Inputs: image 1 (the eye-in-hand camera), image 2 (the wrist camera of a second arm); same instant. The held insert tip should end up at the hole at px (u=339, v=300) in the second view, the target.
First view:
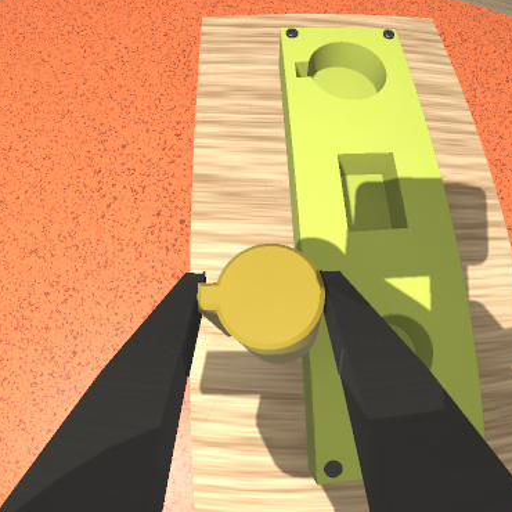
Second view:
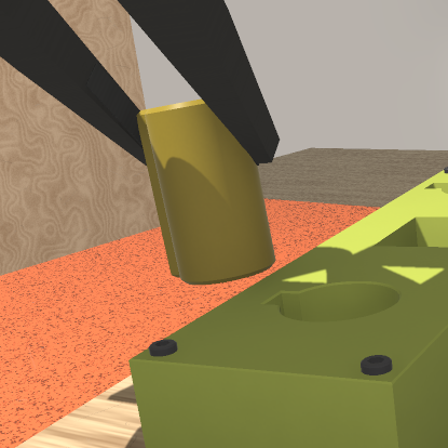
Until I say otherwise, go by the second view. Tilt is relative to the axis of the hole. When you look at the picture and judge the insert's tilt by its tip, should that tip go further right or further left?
The tip should go further left.
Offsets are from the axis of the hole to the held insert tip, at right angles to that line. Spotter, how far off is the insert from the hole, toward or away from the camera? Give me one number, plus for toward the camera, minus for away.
-32.1 mm
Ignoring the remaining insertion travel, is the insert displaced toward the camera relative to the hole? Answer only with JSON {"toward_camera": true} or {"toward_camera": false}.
{"toward_camera": false}
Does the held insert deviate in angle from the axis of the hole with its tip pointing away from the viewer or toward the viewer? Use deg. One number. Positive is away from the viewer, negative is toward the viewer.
-4
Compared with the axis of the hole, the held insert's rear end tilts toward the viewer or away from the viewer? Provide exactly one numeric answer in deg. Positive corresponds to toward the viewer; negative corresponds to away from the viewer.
-4
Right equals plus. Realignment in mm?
26.8 mm
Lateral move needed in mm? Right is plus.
26.8 mm
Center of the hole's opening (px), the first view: [395, 354]
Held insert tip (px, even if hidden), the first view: [279, 326]
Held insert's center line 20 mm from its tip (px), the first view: [275, 315]
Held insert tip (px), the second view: [229, 272]
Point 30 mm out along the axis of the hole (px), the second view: [324, 176]
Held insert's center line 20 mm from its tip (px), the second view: [214, 200]
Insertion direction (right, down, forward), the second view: [0.12, 0.94, 0.31]
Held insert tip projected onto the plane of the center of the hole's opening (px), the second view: [230, 278]
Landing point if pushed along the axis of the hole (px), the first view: [279, 326]
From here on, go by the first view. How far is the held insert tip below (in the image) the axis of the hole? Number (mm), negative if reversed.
-11.6
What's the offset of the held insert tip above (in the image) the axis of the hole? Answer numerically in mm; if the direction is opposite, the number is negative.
11.6
